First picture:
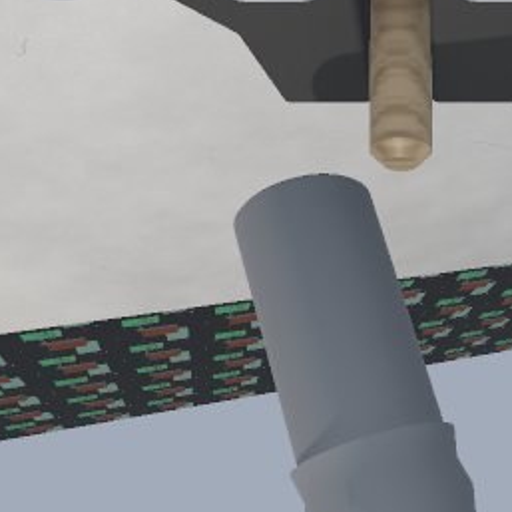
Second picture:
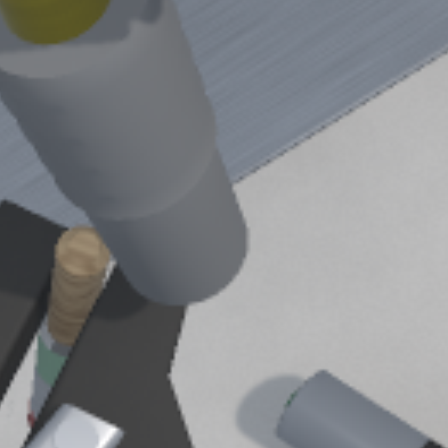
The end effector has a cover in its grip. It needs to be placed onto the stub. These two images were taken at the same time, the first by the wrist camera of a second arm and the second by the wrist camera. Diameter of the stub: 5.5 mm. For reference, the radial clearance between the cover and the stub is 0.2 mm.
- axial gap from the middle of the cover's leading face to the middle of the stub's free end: 3.1 mm
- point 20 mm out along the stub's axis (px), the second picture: (100, 159)

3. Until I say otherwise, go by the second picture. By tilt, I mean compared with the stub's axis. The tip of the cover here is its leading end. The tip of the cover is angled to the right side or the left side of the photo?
It is angled to the right side.

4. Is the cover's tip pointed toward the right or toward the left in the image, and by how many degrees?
Toward the right, 18°
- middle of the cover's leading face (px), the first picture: (302, 211)
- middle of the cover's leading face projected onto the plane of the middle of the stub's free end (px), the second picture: (179, 258)
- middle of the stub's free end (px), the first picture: (400, 164)
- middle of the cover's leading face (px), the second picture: (183, 246)
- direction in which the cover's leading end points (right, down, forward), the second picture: [0.34, 0.26, 0.90]
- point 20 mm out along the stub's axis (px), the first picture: (400, 393)

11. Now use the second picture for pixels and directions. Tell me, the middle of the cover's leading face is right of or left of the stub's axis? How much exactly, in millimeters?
9.4 mm right

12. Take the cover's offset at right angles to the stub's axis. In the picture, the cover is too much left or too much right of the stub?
Too much right
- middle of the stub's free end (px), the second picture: (84, 246)
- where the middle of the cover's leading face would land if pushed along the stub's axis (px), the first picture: (303, 178)
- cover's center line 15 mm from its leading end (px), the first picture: (347, 364)
